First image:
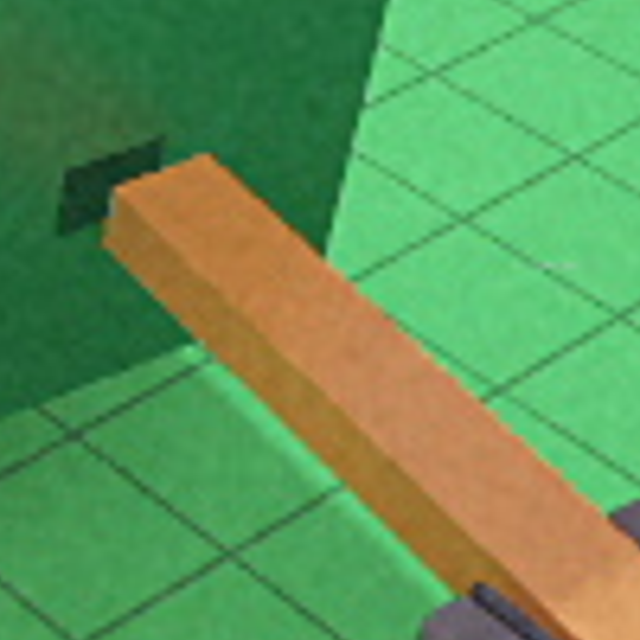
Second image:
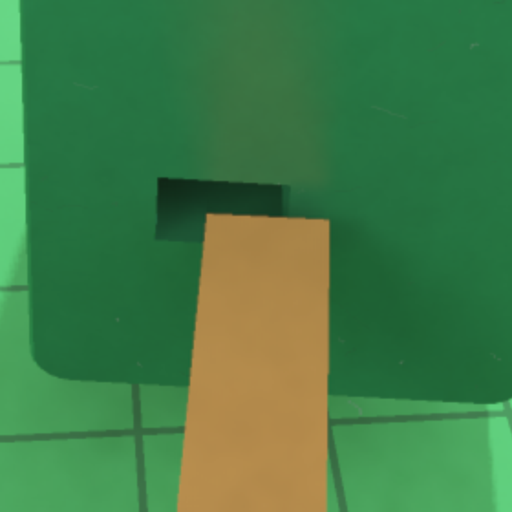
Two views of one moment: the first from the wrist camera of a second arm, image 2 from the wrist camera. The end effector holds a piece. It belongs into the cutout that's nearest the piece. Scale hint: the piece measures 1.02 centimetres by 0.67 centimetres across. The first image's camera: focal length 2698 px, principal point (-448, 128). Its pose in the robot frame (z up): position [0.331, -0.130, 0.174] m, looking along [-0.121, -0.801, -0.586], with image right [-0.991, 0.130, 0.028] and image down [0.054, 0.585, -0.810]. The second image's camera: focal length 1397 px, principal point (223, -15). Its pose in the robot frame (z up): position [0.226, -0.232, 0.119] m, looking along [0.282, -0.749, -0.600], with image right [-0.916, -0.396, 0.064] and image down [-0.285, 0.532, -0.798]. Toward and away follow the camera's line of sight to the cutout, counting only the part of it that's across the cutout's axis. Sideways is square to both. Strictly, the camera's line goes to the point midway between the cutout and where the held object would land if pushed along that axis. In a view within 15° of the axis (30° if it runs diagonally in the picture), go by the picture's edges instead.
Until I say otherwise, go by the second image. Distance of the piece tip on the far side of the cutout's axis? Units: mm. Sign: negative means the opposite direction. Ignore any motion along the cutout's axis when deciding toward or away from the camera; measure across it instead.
1.8
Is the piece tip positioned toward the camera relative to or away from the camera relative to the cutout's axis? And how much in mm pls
away, 1.8 mm
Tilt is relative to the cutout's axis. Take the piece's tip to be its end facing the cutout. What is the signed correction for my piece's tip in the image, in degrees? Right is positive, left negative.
-2.6°
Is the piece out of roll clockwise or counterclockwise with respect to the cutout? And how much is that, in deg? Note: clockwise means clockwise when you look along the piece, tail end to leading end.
counterclockwise, 3.7 degrees
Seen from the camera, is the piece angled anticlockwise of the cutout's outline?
Yes
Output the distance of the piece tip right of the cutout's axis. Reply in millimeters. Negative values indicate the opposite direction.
3.9
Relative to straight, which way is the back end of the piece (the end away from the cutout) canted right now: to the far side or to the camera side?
Far side
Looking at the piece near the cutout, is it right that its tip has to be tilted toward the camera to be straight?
No
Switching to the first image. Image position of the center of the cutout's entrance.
(109, 187)
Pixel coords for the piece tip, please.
(154, 199)
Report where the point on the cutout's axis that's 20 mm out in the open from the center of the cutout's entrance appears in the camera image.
(263, 317)
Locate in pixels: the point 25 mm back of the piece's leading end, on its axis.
(339, 376)
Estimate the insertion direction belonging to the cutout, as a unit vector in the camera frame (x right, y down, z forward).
[-0.49, -0.52, 0.70]
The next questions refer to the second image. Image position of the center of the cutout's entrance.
(221, 213)
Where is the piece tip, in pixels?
(267, 243)
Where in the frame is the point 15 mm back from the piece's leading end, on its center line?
(259, 393)
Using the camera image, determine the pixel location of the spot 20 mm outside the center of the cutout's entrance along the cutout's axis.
(215, 411)
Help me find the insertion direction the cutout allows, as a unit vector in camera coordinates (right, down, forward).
[0.02, -0.60, 0.80]
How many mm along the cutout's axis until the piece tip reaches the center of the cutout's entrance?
1.7 mm
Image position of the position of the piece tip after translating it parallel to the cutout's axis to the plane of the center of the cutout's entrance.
(267, 228)
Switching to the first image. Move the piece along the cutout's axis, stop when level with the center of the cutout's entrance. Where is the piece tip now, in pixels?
(142, 189)
